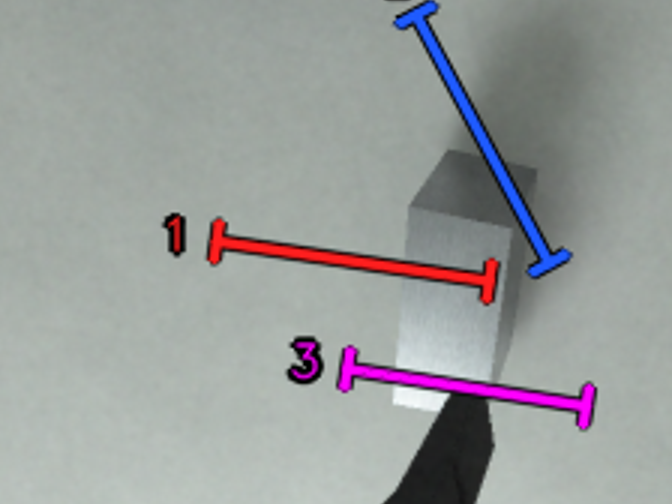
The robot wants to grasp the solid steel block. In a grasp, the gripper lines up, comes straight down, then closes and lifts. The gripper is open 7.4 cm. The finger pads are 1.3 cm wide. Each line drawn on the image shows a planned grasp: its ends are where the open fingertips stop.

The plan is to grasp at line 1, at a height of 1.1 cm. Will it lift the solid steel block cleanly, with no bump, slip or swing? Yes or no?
No
